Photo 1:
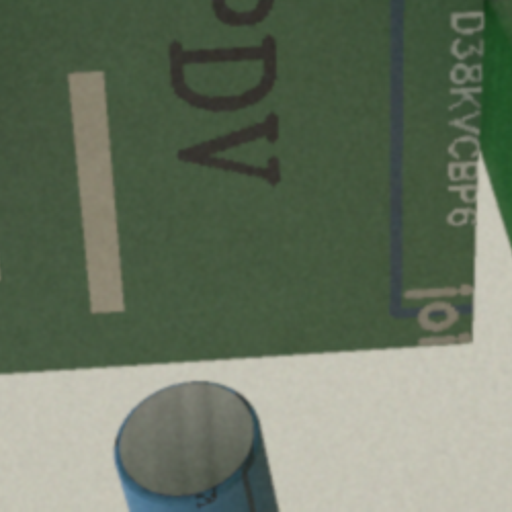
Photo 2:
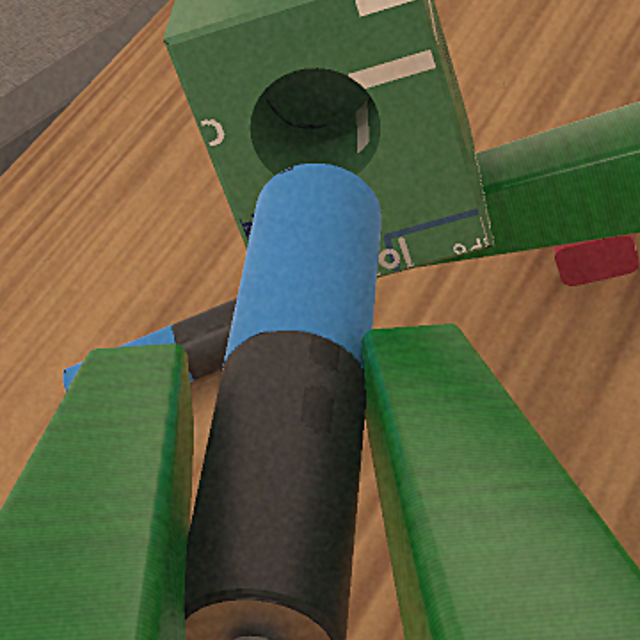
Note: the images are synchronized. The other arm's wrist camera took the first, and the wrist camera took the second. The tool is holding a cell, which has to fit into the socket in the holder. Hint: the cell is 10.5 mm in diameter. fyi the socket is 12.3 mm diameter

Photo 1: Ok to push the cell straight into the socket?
Not yet. Swing the cell's back end 7° to the left and 7° nearer to the camera, pivoting on its leading end. Then push it straight in.

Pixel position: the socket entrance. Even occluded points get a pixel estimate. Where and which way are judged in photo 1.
(170, 232)

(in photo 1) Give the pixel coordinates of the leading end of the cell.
(186, 437)

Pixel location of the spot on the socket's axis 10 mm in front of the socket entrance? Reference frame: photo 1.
(178, 352)

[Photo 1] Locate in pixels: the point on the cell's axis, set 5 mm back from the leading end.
(198, 483)

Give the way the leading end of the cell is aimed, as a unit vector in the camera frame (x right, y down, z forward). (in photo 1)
[-0.15, -0.84, -0.53]

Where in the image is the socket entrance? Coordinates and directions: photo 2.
(315, 129)

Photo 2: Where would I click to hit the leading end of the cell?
(319, 213)

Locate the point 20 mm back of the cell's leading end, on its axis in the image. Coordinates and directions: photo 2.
(295, 375)

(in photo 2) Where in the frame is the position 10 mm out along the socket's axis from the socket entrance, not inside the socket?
(313, 176)

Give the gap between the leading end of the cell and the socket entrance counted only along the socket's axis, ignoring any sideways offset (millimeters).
17 mm

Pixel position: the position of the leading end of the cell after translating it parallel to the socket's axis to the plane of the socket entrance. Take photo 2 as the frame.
(321, 129)

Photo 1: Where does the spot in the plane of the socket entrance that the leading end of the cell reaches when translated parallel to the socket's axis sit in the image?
(172, 237)

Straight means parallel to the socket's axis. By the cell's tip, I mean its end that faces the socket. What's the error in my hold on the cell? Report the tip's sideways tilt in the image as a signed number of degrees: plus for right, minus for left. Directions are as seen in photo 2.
4°

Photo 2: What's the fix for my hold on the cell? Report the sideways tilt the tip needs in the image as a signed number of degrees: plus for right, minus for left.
-4°
